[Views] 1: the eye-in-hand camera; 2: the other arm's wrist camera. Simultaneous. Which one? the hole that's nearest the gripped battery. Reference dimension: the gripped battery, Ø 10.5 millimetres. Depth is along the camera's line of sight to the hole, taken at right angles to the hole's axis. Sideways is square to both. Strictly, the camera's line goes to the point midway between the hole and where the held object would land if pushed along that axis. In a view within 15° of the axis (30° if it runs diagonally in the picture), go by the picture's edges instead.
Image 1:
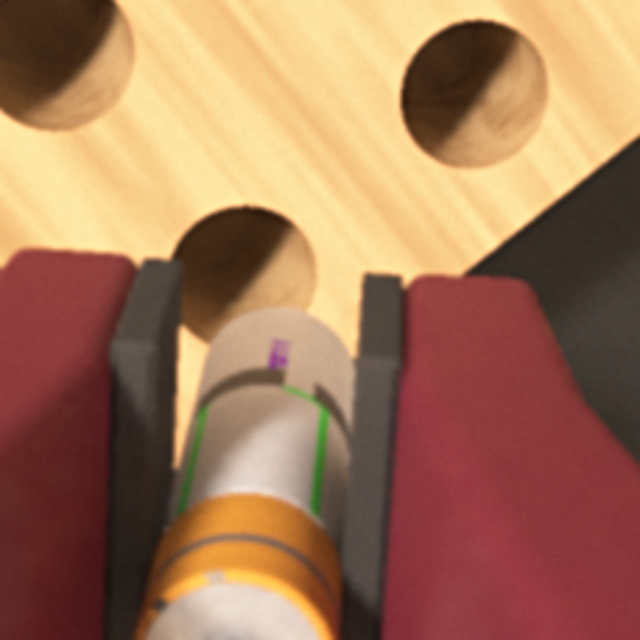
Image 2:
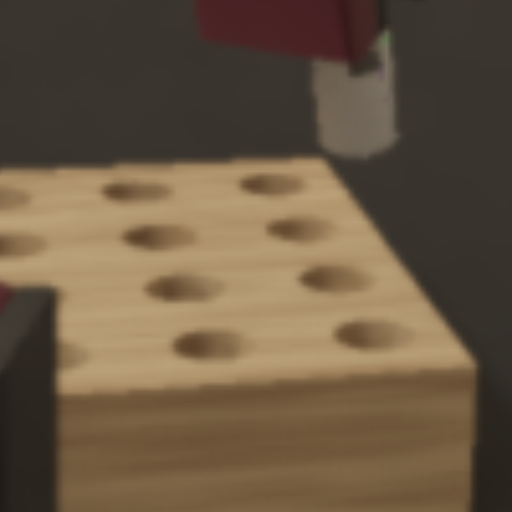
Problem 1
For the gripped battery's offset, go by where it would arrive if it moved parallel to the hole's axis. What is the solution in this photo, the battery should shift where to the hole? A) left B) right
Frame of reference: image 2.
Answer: B
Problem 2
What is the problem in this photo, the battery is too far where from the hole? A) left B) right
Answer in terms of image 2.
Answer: A
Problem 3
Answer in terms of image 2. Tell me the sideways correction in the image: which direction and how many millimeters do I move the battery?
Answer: Right, 3.0 mm
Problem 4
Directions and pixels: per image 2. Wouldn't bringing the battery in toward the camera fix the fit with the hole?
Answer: No
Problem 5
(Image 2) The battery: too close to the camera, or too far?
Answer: Too close
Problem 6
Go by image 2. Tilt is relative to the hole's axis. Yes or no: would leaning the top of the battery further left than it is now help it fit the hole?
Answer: no
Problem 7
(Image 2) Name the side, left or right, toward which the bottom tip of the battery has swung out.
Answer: right
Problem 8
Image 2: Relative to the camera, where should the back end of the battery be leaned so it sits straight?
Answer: Away from the camera
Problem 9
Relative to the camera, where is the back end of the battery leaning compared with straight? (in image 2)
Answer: Toward the camera
